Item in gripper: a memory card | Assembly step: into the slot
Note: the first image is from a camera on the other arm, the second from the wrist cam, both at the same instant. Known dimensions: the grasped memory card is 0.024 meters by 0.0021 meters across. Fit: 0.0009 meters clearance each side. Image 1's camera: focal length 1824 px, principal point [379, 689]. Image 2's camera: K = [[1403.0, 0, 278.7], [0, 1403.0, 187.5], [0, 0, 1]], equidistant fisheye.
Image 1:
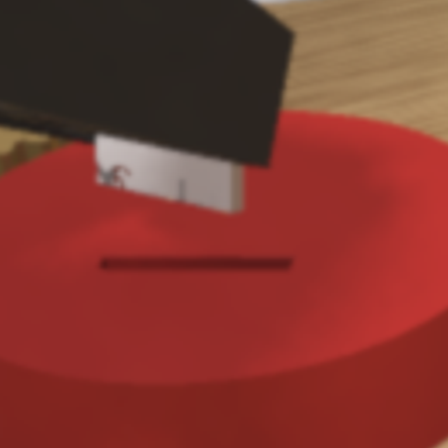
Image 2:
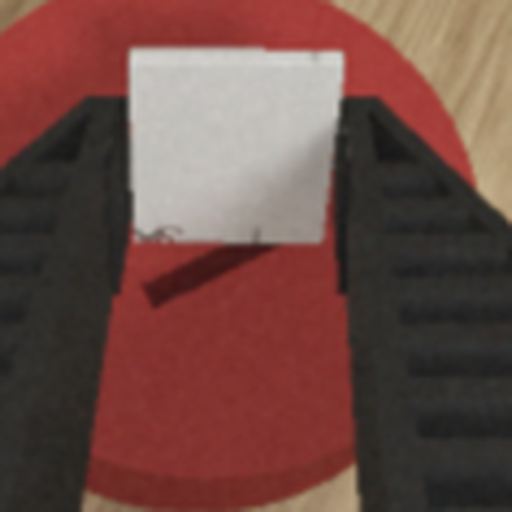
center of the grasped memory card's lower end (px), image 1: [168, 197]
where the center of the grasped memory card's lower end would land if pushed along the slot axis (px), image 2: [221, 267]

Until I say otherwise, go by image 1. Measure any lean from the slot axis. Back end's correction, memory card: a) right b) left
b

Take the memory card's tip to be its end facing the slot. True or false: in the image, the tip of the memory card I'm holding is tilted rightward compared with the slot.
False
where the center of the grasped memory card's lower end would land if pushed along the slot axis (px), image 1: [179, 265]

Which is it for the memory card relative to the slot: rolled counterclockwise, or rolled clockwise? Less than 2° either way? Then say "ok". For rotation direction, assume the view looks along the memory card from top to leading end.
clockwise
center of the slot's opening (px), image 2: [230, 255]
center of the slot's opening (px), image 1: [195, 262]
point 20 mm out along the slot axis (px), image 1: [173, 116]

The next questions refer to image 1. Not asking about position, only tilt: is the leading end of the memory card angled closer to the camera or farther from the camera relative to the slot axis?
closer

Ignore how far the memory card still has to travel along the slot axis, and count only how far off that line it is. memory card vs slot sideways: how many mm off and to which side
2.2 mm, left

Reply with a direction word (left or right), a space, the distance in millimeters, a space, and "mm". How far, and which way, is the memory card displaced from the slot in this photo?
left 2.2 mm
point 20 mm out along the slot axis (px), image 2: [246, 187]
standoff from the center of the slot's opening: 9.7 mm
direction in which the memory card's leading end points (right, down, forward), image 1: [-0.03, 0.89, 0.46]
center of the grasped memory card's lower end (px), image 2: [228, 236]
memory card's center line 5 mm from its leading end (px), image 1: [167, 157]
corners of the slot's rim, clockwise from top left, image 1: [104, 254], [293, 255], [288, 269], [97, 268]
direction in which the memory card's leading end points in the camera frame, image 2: [-0.06, 0.66, 0.75]

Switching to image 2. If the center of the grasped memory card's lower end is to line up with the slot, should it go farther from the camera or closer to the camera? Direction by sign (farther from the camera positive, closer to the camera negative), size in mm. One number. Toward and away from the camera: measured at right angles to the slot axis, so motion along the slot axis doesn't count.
+2.0

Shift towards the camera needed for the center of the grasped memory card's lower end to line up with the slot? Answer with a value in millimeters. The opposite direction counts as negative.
-2.0
